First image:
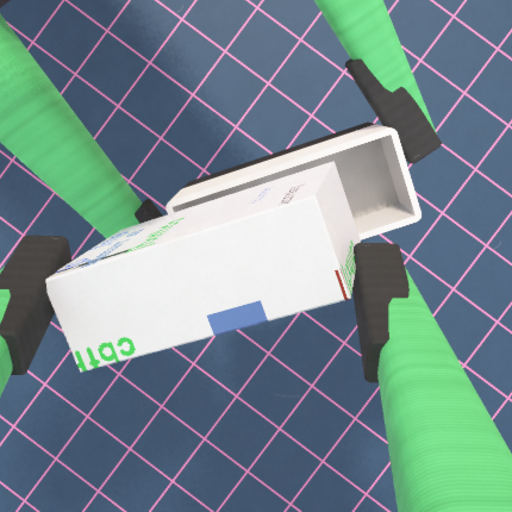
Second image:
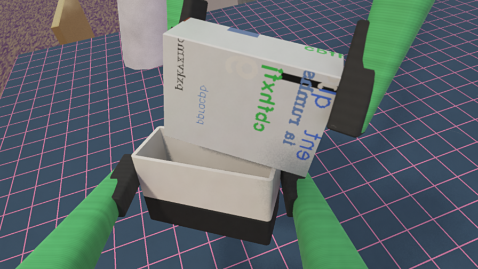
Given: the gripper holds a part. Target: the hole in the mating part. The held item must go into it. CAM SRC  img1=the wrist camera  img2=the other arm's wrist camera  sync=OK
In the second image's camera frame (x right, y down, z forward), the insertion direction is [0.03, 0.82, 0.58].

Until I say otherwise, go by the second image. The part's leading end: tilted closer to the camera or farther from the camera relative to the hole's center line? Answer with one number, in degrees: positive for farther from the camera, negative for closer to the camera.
4
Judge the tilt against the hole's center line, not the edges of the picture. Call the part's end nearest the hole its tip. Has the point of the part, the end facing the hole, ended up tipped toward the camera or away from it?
Away from it
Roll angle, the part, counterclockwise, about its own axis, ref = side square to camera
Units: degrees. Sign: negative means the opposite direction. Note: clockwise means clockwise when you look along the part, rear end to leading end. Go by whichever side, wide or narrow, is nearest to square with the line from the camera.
-9
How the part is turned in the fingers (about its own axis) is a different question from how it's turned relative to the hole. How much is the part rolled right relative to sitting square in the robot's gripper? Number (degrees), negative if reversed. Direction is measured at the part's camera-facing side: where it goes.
21
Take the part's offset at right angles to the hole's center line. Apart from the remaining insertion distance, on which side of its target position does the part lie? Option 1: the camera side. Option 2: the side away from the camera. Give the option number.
1
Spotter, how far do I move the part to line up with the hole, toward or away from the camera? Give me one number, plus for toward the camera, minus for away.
-4.8 mm
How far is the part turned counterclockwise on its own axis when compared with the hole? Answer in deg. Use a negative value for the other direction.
1
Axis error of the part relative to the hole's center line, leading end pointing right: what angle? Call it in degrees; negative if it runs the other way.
-10
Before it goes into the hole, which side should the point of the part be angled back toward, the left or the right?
It should be angled back toward the right.
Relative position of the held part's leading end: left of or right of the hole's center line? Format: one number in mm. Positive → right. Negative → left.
11.9
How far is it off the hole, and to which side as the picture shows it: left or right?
11.9 mm to the right
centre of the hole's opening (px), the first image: [294, 211]
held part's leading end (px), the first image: [238, 234]
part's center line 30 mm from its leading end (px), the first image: [199, 279]
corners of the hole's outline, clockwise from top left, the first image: [172, 207], [391, 134], [415, 215], [200, 285]
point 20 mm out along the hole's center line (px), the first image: [297, 228]
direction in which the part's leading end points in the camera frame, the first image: [0.16, -0.23, 0.96]
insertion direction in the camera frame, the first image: [-0.01, -0.18, 0.98]
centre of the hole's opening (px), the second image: [207, 150]
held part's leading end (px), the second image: [239, 141]
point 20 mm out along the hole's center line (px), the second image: [202, 103]
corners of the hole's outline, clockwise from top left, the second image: [159, 127], [278, 144], [268, 178], [135, 155]
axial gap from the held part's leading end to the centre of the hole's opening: 6.4 mm
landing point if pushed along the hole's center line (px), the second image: [240, 155]
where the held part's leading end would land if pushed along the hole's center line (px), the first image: [239, 228]
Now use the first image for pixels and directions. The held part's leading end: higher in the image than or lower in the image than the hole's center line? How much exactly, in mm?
lower, 3.9 mm
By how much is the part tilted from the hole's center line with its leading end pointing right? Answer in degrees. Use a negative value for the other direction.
10
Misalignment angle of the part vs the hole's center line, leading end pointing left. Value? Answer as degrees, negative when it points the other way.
-10
